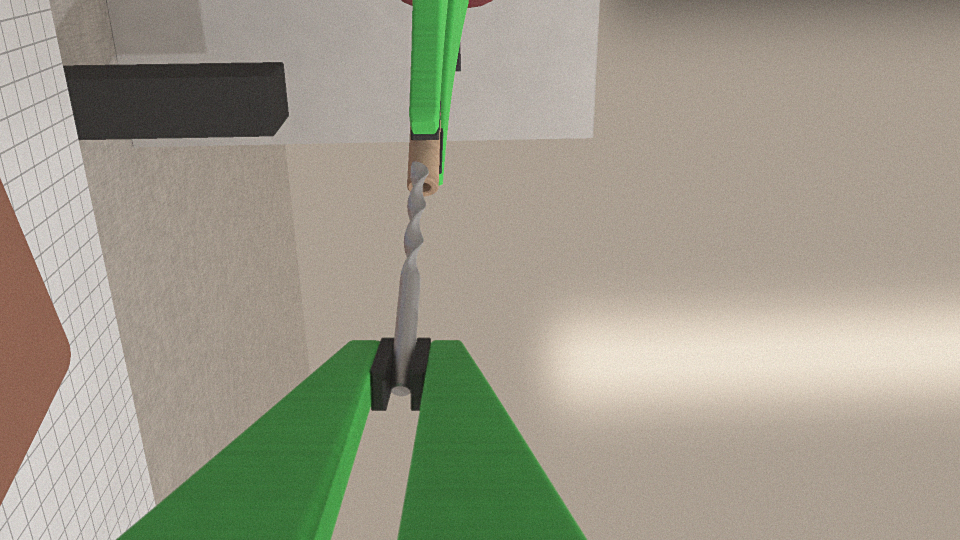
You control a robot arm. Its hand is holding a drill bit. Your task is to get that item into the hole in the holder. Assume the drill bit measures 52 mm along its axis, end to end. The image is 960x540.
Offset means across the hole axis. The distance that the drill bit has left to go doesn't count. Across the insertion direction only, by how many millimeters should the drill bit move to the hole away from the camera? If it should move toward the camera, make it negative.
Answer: +29 mm
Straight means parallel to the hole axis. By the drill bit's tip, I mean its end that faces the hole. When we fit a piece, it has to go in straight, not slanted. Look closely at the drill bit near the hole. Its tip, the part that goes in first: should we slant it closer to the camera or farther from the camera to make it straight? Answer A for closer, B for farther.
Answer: A
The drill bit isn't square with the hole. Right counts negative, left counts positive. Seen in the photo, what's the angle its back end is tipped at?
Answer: 2°
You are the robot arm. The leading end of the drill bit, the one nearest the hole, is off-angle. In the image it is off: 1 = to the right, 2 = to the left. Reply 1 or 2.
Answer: 1
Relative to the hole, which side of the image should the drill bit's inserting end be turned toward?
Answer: Left
